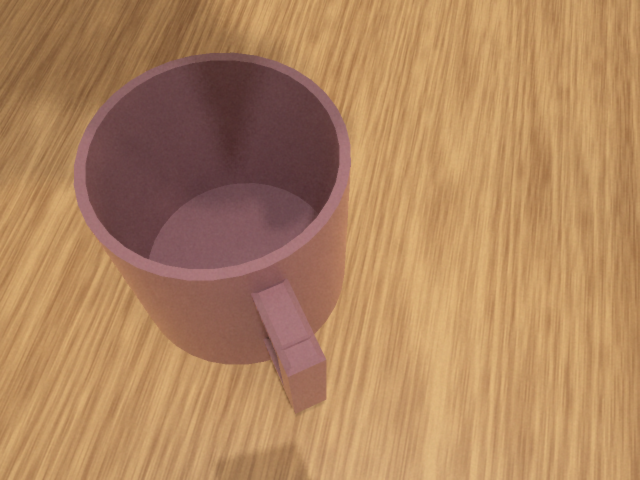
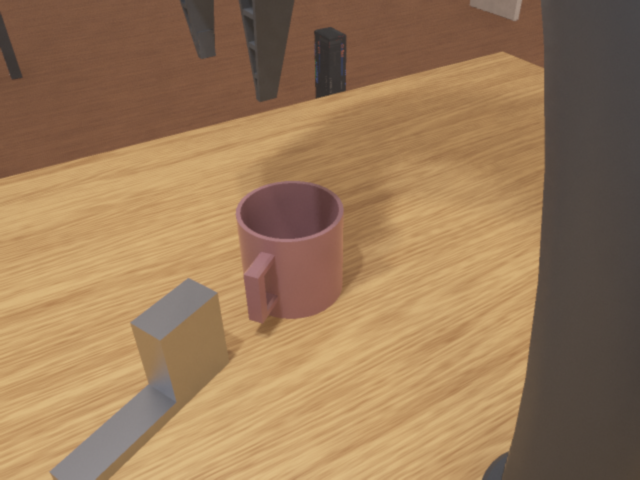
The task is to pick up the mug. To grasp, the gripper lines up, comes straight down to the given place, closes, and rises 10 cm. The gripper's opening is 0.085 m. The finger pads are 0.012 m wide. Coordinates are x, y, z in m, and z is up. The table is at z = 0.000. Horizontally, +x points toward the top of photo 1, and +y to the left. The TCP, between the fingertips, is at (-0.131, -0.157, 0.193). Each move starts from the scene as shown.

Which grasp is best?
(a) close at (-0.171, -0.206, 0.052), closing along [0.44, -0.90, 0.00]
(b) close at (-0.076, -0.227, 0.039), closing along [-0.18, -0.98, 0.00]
(a)

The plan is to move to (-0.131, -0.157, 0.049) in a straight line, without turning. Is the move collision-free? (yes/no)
no

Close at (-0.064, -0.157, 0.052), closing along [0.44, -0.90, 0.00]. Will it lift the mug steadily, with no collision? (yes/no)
no

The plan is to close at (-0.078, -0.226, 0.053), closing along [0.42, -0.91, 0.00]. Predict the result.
It's held firmly, and lifts cleanly.

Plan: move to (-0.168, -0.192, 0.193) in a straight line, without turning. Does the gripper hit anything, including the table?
No.

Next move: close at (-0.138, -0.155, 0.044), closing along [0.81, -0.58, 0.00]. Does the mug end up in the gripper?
Yes.

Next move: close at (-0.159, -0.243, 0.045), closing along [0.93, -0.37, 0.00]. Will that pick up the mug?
No

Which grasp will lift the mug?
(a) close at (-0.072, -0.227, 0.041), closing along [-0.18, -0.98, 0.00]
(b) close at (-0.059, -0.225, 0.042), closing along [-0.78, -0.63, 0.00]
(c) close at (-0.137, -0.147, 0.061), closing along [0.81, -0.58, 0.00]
(c)

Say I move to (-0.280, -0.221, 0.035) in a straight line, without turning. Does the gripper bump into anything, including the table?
No.

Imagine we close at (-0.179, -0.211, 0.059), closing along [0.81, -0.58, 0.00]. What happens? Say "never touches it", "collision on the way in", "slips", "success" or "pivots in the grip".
collision on the way in

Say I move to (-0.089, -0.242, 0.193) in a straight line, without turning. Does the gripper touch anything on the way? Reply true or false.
false
